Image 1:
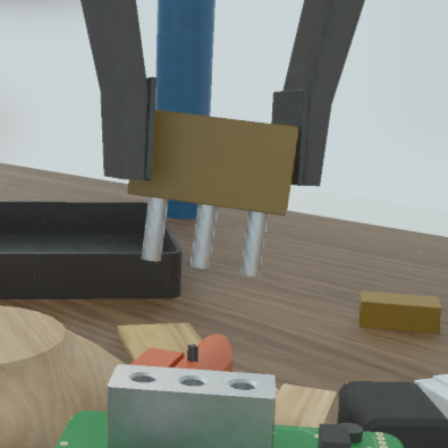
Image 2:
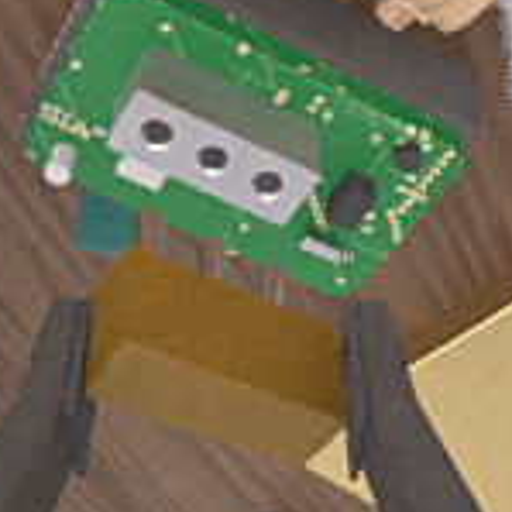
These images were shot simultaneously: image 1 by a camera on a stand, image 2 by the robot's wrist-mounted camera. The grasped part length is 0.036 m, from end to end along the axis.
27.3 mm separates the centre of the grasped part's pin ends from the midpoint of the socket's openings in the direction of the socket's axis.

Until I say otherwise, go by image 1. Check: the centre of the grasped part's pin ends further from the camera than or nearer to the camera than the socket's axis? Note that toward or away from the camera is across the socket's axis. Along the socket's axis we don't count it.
Further
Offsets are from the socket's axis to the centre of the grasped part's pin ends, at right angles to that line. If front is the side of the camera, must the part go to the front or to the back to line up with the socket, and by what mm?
To the front, 4 mm.
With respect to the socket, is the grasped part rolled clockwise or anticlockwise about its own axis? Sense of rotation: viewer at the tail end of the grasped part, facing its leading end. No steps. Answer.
Clockwise
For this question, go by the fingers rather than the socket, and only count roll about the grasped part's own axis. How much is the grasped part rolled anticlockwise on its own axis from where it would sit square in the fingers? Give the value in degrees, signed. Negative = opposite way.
-31.7
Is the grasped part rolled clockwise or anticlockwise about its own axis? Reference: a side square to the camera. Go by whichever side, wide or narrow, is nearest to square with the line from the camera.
Clockwise
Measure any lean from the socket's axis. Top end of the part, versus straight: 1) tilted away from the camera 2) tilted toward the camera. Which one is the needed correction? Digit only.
2
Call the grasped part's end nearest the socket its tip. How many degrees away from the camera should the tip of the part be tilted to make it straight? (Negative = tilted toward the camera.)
4.8°
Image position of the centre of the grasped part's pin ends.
(199, 266)
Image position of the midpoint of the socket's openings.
(192, 380)
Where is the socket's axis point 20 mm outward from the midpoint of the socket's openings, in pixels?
(195, 300)
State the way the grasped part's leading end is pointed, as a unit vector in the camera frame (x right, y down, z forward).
[-0.12, 0.99, 0.10]
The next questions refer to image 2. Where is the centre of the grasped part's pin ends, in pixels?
(211, 247)
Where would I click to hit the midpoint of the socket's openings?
(212, 161)
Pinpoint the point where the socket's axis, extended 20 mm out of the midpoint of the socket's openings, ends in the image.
(202, 231)
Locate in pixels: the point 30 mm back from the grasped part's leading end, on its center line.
(218, 381)
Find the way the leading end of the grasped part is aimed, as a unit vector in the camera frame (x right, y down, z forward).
[-0.08, -0.48, 0.87]
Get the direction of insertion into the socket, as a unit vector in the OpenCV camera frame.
[0.04, -0.51, 0.86]
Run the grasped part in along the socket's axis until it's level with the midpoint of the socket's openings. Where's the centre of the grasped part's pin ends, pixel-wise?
(224, 149)
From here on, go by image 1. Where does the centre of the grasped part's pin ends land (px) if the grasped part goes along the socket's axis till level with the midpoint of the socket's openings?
(196, 375)
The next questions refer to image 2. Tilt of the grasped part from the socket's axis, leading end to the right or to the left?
Left
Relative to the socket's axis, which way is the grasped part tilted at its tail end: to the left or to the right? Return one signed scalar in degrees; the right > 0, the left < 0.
6.8
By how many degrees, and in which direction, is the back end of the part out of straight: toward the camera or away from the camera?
2.9°, toward the camera
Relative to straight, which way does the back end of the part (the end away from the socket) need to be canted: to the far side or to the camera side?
Far side
